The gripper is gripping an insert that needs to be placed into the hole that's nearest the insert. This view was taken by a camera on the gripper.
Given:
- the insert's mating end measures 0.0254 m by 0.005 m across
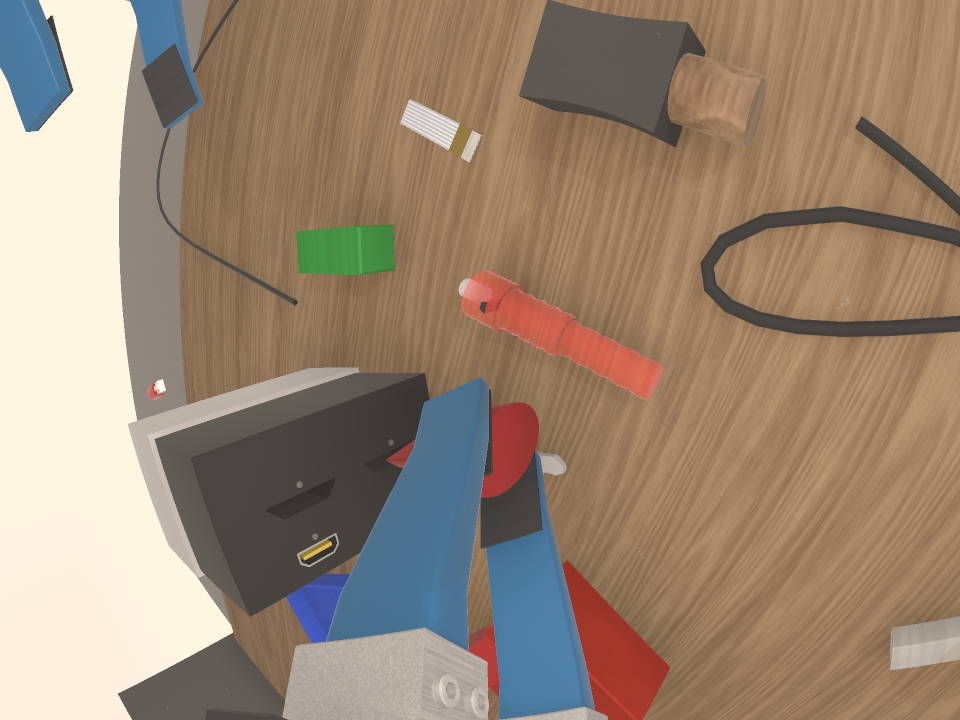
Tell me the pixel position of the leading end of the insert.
(411, 449)
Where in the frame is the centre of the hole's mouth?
(393, 457)
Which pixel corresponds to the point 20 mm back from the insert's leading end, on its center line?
(460, 448)
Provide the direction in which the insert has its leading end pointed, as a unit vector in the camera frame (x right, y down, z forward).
[-0.83, 0.11, 0.55]
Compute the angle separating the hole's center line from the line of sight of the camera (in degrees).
42
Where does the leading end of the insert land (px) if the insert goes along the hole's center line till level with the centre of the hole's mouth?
(391, 446)
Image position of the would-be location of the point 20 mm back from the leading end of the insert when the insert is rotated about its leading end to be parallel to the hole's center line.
(457, 456)
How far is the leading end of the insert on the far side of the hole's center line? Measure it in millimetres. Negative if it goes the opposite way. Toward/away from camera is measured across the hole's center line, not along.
-1.9
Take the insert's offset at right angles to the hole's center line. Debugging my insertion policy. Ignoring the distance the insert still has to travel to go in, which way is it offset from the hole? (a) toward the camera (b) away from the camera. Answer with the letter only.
a
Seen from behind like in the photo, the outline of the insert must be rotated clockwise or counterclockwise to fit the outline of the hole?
clockwise
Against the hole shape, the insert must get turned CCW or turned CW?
CW
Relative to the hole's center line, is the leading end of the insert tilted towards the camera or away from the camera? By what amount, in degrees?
3 degrees towards
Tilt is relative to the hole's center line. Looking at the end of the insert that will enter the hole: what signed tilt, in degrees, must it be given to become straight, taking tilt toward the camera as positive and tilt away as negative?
-3°
